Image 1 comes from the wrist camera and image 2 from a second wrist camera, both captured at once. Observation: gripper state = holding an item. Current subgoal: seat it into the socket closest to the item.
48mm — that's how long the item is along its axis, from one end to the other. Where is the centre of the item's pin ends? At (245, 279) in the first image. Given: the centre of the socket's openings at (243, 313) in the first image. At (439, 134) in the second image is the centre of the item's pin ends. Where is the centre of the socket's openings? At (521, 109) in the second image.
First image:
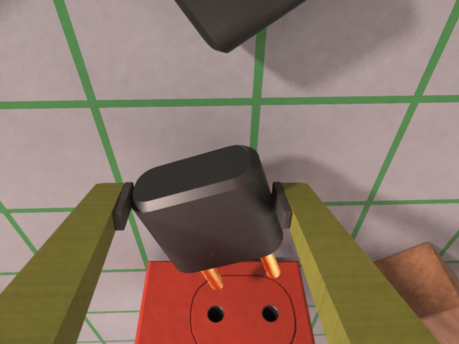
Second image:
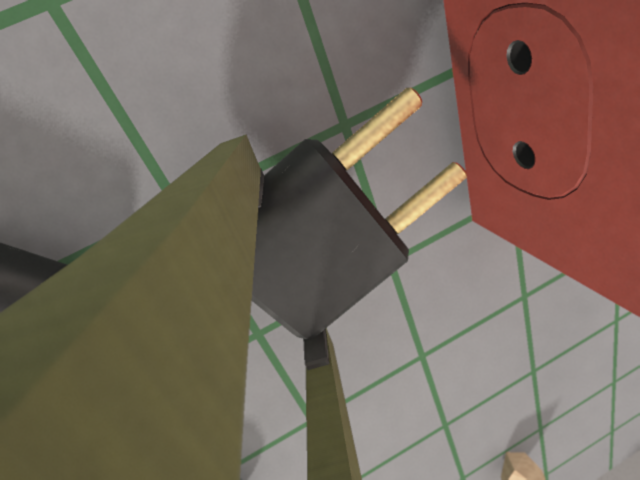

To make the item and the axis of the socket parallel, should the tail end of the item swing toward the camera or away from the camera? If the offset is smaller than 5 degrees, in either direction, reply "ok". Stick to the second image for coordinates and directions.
Toward
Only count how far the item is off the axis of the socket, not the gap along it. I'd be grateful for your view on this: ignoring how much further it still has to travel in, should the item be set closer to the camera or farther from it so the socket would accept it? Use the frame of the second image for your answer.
closer
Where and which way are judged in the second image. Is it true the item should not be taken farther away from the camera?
Yes
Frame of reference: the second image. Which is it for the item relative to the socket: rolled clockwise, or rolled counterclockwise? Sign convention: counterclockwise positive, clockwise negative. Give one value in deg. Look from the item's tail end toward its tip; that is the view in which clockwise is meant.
1.4
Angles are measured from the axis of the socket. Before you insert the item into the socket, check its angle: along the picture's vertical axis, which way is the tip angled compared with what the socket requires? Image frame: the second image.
Up
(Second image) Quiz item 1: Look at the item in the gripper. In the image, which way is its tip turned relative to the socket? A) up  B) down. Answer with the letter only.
A
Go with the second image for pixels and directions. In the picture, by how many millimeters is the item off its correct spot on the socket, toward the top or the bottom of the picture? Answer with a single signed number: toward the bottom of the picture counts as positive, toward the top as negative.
-2.2 mm
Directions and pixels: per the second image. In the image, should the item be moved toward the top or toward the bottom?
Bottom
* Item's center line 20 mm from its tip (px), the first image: (227, 242)
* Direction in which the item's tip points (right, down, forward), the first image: [0.30, 0.73, 0.62]
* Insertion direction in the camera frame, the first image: [-0.05, 0.72, 0.70]
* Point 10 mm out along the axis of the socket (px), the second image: (477, 129)
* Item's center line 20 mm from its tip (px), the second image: (361, 201)
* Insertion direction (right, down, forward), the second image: [0.90, -0.42, 0.14]
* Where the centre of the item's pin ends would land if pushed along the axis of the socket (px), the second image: (501, 106)
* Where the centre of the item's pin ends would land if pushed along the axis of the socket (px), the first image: (242, 298)
